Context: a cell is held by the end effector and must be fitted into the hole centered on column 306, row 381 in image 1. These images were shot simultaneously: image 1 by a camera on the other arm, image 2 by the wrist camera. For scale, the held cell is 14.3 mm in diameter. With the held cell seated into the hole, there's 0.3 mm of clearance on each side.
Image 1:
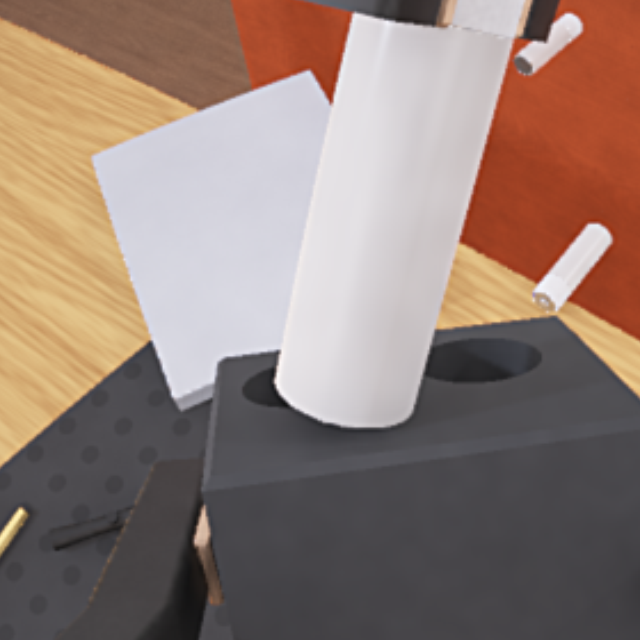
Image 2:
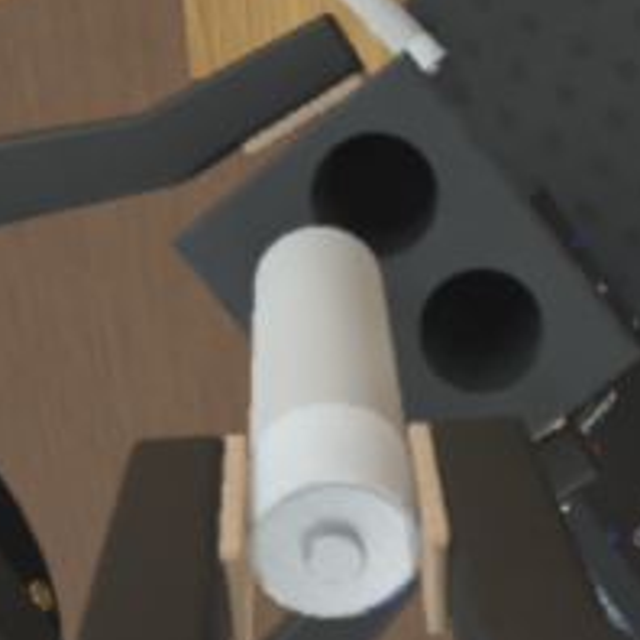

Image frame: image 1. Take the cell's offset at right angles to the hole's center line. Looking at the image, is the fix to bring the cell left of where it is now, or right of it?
The fix is to bring it left.

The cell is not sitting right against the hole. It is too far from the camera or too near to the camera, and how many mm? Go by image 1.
Too near to the camera, by 11.0 mm.

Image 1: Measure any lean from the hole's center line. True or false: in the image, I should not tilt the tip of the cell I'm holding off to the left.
True

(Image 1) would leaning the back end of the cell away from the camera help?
yes

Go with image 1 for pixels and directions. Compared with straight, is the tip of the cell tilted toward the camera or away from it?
The tip is tilted 7° away from the camera.

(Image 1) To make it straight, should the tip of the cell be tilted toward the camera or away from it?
The tip should be tilted 7° toward the camera.
